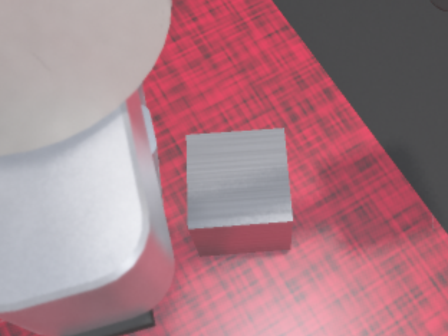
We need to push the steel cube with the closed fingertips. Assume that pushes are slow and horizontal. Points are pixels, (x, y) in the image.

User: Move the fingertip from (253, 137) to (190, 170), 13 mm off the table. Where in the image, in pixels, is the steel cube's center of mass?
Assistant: (240, 194)

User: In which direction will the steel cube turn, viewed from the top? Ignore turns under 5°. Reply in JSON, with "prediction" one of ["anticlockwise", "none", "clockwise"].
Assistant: {"prediction": "anticlockwise"}
